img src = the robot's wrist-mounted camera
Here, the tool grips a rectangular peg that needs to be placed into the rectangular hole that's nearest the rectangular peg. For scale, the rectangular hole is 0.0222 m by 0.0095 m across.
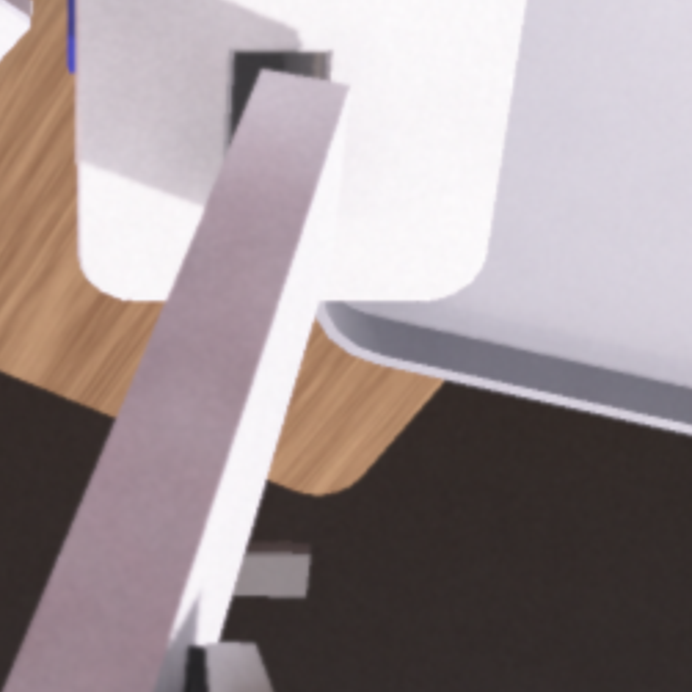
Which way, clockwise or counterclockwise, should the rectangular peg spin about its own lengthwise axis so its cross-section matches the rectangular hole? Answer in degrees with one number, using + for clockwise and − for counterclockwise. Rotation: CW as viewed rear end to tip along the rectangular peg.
-1
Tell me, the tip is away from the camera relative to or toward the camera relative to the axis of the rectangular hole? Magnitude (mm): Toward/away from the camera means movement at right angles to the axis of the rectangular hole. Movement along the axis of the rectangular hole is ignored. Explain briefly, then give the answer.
Tip at (299, 159), rectangular hole at (274, 143)
Gap along the axis ≈ 2.9 mm
Pushed straight in, it lands at (297, 144)
Its miss has a component of 4.3 px away from the camera
Scale that way ≈ 7.77 px/mm
Offset = 4.3 / 7.77 = 0.6 mm
=> Away, 0.6 mm
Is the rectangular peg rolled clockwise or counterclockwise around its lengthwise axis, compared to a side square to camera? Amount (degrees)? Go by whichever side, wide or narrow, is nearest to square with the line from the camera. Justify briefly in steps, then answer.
Across its tip, its midline runs from (266, 153) to (333, 165)
Square to the camera, that would run from (267, 148) to (332, 171)
So it's rolled about 11° counterclockwise
=> Counterclockwise, 11 degrees
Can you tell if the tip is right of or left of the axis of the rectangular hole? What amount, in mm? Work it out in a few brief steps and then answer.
Tip at (299, 159), rectangular hole at (274, 143)
Gap along the axis ≈ 2.9 mm
Pushed straight in, it lands at (297, 144)
Its miss has a component of 22.2 px right
Scale that way ≈ 9.49 px/mm
Offset = 22.2 / 9.49 = 2.3 mm
=> Right, 2.3 mm
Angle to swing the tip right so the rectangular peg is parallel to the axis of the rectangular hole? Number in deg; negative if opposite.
-17
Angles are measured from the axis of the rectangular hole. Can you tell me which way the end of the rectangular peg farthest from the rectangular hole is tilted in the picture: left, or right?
Left
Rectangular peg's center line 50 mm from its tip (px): (177, 508)
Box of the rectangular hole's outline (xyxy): [225, 53, 326, 227]
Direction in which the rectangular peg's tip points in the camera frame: [0.29, -0.52, 0.81]
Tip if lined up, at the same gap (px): (276, 158)
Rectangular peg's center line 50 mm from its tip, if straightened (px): (362, 522)
